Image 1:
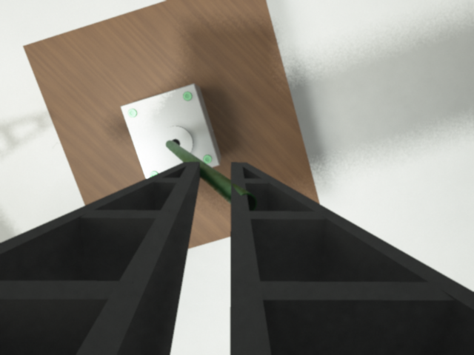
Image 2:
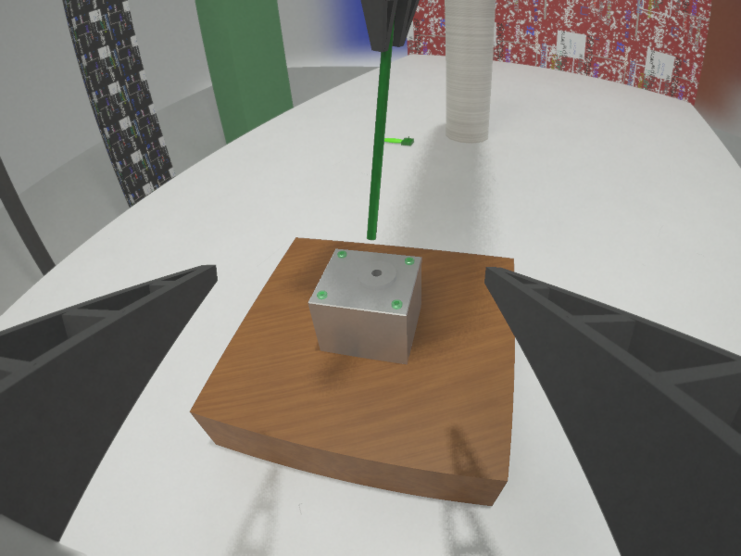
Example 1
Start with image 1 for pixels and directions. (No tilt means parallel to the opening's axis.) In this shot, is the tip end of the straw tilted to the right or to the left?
It's tilted to the left.
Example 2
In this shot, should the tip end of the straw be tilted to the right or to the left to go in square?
It should be tilted to the right.
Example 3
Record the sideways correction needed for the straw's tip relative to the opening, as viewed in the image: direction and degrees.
Right, 16°
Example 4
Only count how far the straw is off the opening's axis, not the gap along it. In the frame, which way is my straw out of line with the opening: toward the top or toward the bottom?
top
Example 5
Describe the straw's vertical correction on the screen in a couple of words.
Move it down
